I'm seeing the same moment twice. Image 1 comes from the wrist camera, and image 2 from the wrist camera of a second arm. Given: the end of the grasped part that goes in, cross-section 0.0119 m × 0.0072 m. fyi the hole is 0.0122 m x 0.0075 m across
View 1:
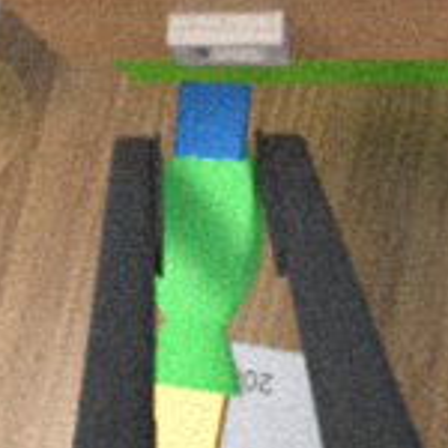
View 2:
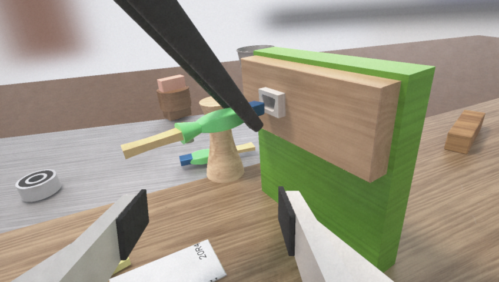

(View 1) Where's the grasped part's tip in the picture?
[221, 86]
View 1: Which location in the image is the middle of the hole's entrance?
[229, 55]
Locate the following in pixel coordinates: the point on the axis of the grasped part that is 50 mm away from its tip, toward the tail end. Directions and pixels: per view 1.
[187, 405]
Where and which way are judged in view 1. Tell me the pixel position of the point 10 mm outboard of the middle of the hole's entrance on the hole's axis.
[227, 116]
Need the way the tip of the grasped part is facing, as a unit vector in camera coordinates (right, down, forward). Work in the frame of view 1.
[0.12, -0.98, 0.15]
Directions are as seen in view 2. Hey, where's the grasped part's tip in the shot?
[260, 107]
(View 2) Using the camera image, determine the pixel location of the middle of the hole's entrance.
[268, 103]
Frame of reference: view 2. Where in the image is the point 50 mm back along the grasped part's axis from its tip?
[174, 135]
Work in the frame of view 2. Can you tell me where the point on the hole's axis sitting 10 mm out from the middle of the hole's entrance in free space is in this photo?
[253, 107]
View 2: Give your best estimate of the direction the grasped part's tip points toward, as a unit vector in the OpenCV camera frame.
[0.87, -0.32, 0.37]
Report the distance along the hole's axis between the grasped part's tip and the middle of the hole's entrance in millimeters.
4.7 mm
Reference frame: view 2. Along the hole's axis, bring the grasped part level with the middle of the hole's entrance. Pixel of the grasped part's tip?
[266, 105]
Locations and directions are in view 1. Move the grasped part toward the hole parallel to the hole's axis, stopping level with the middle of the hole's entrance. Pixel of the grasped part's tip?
[222, 57]
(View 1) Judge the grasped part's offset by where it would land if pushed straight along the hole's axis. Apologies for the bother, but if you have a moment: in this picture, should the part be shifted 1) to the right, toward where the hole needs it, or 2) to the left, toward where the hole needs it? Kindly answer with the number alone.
1
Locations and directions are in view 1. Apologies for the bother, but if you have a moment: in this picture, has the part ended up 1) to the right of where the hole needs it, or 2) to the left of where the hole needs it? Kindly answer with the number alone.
2
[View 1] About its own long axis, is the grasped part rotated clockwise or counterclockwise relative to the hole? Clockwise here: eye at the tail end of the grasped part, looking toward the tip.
counterclockwise
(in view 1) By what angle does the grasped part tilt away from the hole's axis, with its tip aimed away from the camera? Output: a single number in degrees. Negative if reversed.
-4
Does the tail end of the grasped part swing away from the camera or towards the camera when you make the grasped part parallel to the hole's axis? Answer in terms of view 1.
towards
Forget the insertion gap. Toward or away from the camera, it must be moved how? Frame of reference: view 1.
Toward the camera
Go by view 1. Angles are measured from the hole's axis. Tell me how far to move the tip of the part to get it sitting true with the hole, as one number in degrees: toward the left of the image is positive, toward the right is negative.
4°
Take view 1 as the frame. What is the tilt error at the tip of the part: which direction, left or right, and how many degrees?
Right, 4°
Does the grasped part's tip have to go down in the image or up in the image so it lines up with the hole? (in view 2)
up
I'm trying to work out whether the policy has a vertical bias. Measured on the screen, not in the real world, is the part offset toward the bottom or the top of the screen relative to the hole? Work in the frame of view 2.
Bottom
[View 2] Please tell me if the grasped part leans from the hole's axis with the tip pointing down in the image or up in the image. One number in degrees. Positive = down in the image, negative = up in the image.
-1
